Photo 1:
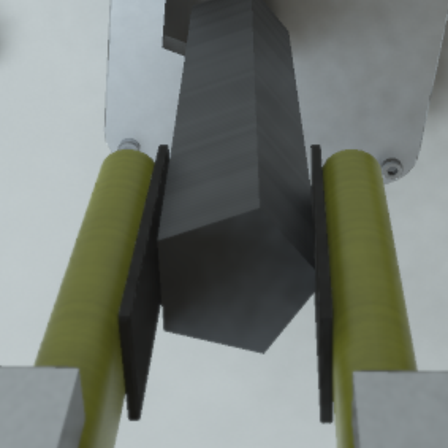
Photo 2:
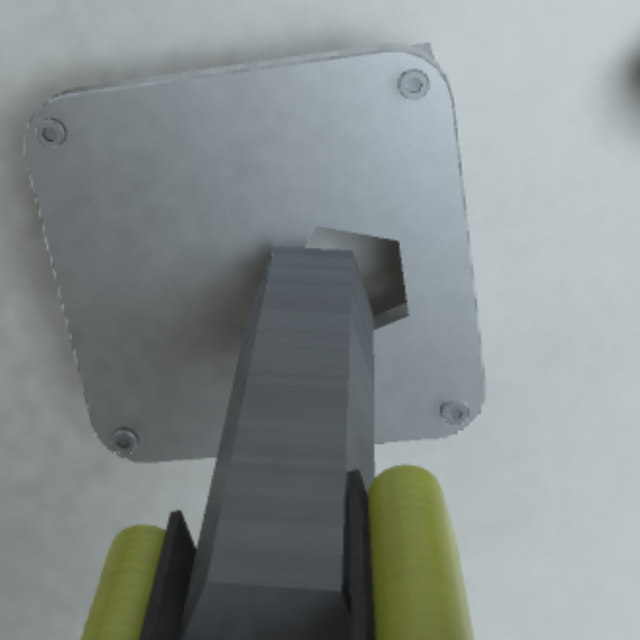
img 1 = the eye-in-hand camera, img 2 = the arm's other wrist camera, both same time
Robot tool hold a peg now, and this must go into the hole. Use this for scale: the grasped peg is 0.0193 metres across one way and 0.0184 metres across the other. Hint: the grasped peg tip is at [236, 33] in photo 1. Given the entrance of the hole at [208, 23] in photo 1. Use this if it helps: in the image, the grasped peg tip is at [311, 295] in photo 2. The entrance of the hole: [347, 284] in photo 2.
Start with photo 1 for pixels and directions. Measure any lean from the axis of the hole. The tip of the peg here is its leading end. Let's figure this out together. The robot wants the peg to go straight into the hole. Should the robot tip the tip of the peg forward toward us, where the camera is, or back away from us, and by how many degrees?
Forward toward us, 5 degrees.
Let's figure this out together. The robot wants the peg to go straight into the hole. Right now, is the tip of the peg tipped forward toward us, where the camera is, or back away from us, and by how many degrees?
Back away from us, 5 degrees.
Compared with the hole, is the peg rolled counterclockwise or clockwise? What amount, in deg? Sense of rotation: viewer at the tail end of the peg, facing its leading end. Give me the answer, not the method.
Counterclockwise, 7°
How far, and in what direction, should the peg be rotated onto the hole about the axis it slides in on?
7 degrees clockwise
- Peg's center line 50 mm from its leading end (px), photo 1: [234, 199]
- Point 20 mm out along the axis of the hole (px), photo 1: [203, 81]
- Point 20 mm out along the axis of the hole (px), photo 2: [342, 345]
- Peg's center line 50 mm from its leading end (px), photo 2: [285, 534]
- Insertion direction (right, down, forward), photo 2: [0.09, -0.29, 0.95]
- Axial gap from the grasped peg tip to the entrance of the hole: 2.8 mm
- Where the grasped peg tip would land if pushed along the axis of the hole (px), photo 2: [313, 288]
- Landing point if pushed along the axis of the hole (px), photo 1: [236, 25]
